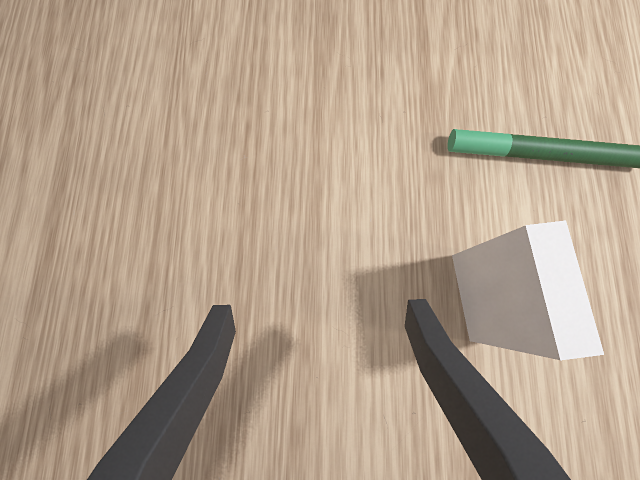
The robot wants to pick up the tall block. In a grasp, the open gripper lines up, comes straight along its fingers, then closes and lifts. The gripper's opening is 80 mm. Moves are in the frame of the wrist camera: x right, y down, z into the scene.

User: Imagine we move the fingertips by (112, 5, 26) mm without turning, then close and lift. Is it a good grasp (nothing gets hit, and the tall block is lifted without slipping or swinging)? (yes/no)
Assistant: yes

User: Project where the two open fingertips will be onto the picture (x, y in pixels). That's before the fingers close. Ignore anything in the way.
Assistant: (452, 316) and (599, 311)

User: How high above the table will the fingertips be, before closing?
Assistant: 48 mm
